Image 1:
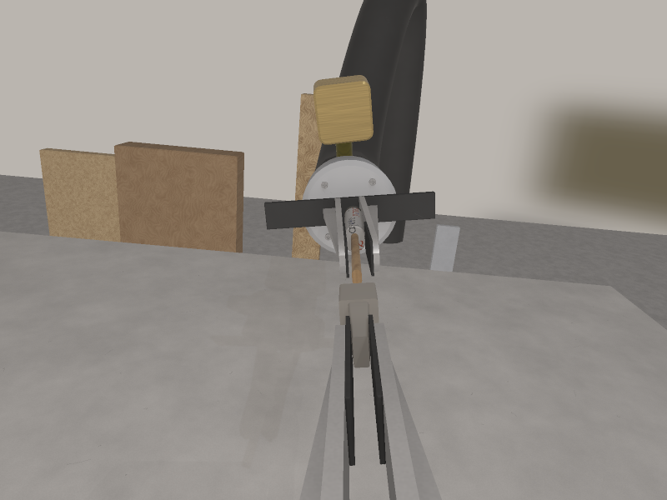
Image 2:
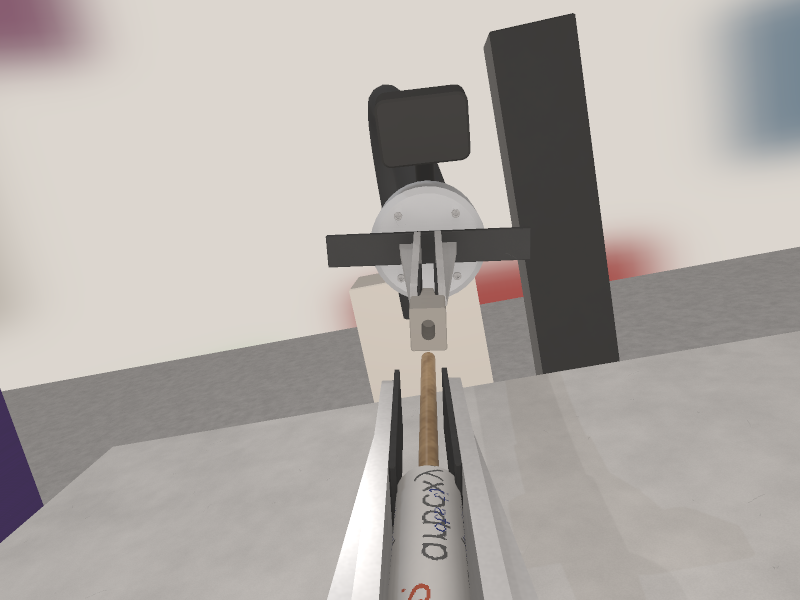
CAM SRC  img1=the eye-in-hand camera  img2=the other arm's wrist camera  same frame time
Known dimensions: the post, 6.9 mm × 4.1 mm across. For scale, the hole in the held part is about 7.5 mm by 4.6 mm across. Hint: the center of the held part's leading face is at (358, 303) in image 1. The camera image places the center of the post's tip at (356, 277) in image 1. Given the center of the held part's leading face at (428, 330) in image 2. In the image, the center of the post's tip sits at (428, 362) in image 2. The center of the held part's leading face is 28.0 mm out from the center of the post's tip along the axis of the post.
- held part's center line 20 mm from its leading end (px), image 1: (359, 327)
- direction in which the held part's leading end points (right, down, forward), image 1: [0.02, -0.26, 0.96]
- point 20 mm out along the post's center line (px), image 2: (428, 338)
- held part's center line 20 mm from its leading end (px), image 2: (428, 311)
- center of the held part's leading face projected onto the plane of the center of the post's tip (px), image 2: (428, 362)
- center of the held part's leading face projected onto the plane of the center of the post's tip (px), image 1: (356, 277)
